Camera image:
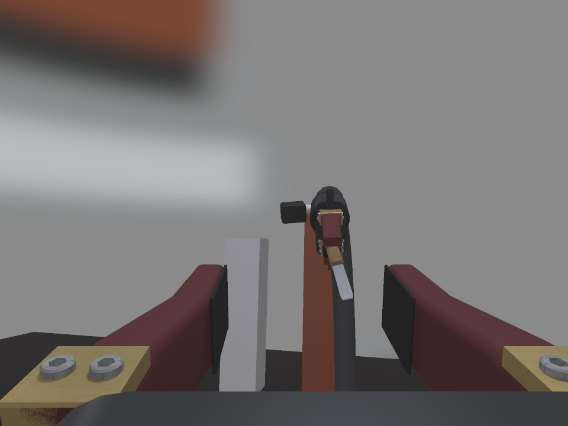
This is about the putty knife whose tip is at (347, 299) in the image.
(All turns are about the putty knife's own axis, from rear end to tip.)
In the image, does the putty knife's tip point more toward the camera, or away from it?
toward
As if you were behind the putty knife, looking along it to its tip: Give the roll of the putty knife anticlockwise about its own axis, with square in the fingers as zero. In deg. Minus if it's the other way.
-10
